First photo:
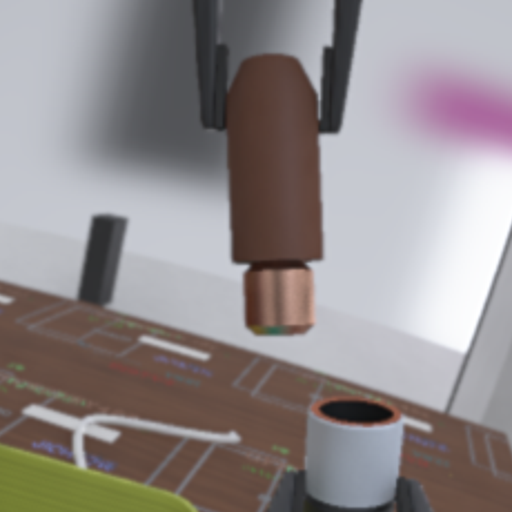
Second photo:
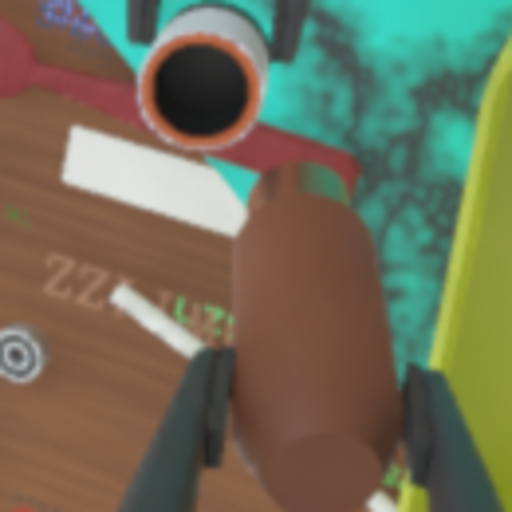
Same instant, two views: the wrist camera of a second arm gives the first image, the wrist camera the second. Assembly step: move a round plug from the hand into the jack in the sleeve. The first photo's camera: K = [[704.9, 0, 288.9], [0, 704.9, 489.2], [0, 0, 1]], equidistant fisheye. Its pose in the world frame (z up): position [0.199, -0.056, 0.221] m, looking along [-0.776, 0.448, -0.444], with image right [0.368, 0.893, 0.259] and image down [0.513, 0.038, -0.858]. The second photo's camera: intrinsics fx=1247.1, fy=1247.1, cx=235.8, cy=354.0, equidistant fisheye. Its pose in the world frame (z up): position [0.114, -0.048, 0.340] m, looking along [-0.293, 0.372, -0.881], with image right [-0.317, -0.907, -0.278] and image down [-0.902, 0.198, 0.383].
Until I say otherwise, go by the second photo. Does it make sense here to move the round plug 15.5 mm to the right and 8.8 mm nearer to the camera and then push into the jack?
No. That move goes the wrong way. Swing the round plug's back end 5.8° to the left and 9.4° nearer to the camera, pivoting on its tip. Move the round plug 15.5 mm to the left and 8.8 mm nearer to the camera. Then push it straight in.
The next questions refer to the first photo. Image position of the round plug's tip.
(280, 335)
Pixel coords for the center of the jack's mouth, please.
(356, 411)
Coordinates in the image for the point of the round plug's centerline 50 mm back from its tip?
(270, 79)
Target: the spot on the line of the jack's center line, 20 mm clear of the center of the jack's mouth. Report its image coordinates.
(364, 301)
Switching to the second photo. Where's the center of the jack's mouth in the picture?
(200, 91)
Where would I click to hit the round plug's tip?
(297, 199)
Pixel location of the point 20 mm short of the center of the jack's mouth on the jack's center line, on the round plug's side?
(185, 131)
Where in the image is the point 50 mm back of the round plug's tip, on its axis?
(321, 453)
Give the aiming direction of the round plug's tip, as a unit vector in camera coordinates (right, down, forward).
[-0.01, -0.60, 0.80]
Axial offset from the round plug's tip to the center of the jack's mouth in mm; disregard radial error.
10.9 mm
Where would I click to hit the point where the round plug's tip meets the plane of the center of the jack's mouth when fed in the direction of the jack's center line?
(299, 173)
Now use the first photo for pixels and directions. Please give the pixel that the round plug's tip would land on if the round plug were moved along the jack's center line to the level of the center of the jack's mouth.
(278, 390)
